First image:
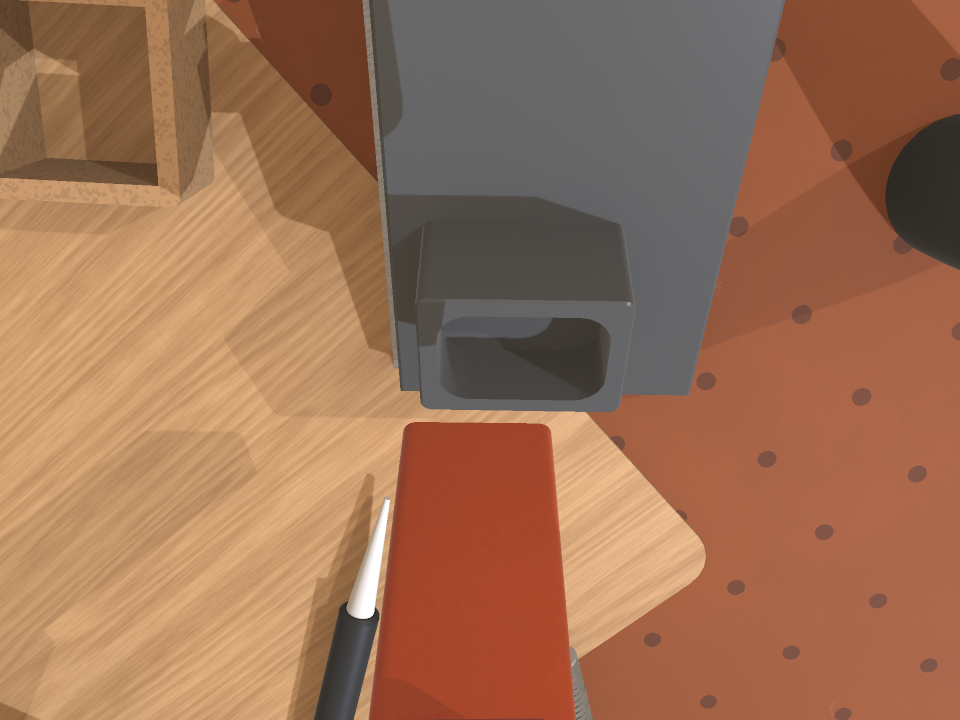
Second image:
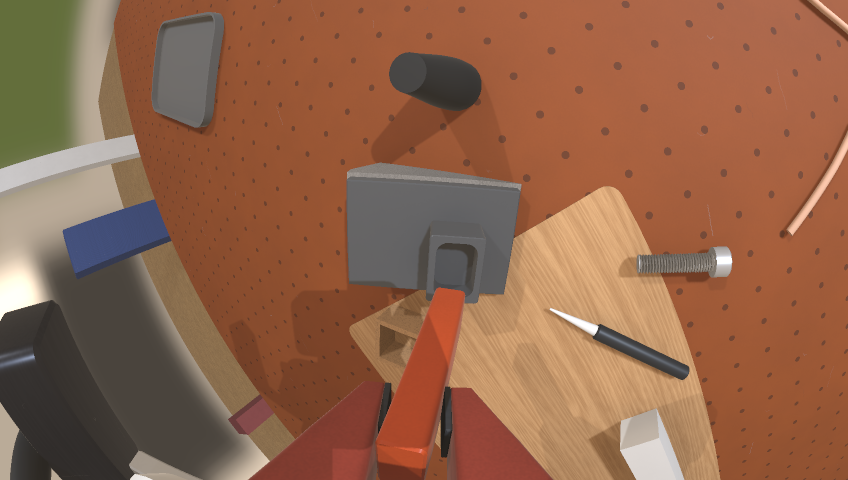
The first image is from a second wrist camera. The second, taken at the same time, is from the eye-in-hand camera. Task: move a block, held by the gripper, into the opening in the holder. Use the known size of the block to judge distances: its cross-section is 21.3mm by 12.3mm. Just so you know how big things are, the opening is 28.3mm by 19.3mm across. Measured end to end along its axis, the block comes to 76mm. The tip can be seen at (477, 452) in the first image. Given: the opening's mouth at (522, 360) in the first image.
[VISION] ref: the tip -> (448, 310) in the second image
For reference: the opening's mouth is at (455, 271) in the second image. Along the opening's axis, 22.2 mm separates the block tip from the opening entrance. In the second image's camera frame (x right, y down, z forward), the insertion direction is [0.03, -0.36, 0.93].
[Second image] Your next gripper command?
Swing the block's back end 10° to the right, pivoting on its tip. Move the block 4.1 mm to the right and 6.6 mm nearer to the camera. Then push it straight in.
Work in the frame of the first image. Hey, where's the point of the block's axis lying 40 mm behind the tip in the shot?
(473, 688)
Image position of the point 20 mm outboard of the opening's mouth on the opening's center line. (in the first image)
(524, 454)
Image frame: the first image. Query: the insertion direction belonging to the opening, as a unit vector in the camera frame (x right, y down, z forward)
[0.02, -0.71, 0.71]
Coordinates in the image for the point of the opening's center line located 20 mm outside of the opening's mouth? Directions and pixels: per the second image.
(457, 293)
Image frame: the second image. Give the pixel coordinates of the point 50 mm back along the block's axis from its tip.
(422, 396)
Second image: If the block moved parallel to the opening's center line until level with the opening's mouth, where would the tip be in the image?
(447, 284)
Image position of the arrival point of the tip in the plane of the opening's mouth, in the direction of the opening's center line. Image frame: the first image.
(479, 346)
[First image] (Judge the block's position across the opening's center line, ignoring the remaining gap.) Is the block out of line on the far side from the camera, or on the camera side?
On the camera side, 3.2 mm.
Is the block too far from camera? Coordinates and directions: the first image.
No
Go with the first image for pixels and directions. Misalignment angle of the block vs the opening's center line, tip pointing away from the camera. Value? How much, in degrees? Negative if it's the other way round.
10
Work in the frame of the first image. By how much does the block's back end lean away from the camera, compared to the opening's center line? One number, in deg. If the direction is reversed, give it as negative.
-10
